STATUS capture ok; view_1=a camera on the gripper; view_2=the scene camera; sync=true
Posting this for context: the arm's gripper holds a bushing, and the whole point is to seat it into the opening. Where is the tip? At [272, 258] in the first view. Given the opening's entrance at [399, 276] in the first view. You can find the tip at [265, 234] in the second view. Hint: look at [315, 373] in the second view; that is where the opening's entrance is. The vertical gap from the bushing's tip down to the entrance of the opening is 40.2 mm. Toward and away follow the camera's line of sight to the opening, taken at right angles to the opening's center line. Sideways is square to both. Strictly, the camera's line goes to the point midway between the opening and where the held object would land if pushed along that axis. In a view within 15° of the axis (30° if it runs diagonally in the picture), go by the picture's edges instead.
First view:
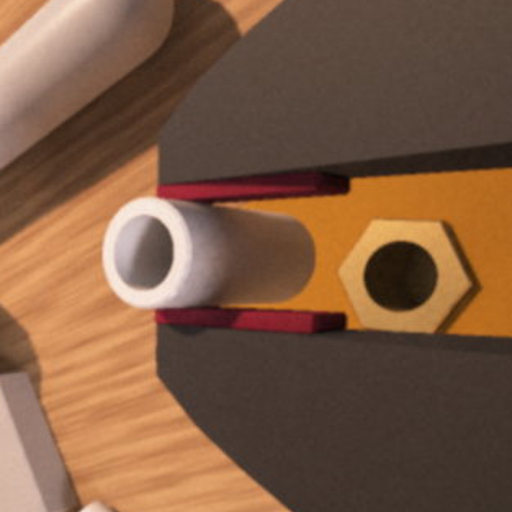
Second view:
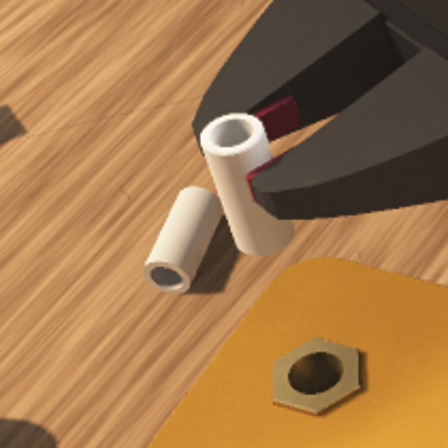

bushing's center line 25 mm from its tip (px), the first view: [151, 253]
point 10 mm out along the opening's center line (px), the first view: [373, 276]
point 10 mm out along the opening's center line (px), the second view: [305, 342]
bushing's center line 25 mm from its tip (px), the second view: [233, 138]
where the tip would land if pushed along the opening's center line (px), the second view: [308, 367]
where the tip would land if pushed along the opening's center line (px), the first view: [398, 262]
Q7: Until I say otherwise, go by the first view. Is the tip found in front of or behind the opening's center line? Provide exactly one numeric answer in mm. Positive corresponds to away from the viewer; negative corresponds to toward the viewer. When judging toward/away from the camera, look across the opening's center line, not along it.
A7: 0
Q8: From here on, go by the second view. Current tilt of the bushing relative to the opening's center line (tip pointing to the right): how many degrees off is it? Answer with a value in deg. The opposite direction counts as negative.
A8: 0
